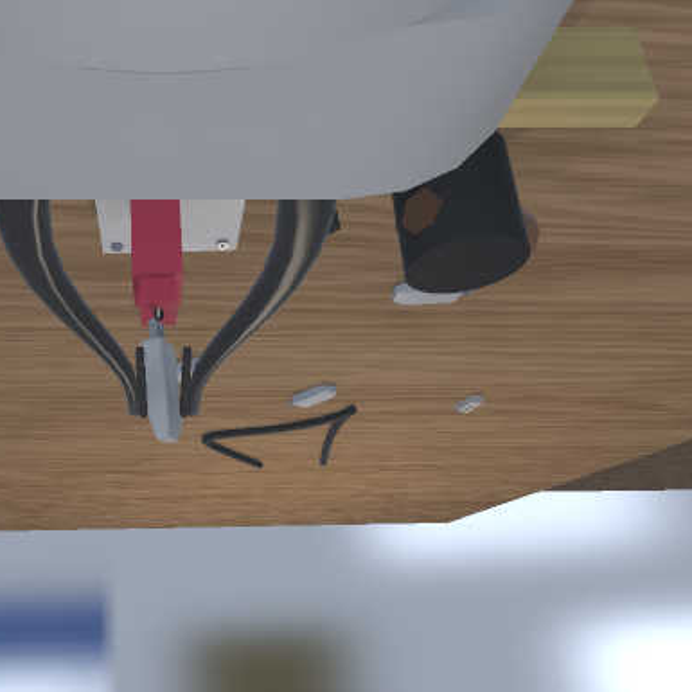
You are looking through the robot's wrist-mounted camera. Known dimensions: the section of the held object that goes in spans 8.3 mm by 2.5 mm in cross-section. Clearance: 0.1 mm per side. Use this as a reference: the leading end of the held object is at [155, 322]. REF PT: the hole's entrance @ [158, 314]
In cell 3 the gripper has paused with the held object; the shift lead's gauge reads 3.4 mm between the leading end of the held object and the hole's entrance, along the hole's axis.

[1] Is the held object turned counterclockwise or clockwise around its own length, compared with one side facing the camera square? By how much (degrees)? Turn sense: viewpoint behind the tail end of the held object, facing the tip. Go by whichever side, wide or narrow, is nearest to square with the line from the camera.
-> Unclear from this view: probably between 2° clockwise and 28° counterclockwise. A closer look or another angle would help.
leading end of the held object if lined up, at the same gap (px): [158, 324]
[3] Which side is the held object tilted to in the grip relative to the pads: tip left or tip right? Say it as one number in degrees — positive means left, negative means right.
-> 6
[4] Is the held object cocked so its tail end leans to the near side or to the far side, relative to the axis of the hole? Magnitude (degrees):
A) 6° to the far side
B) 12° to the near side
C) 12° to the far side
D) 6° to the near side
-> A
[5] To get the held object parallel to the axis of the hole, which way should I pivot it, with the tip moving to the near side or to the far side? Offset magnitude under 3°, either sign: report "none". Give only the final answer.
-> far side
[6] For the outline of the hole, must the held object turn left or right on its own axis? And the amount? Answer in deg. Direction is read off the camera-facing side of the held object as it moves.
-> Hard to tell from this view: probably between 13° right and 44° right. A closer look or another angle would help.
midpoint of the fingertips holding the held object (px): [163, 411]
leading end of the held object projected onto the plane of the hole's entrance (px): [155, 312]
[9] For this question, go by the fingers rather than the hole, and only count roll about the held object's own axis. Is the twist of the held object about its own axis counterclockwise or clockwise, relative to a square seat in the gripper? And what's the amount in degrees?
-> Unclear from this view: probably between 10° counterclockwise and 41° counterclockwise. I'd look again from closer, or from another side.
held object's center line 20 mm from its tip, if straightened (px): [157, 385]
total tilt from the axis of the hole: 7°
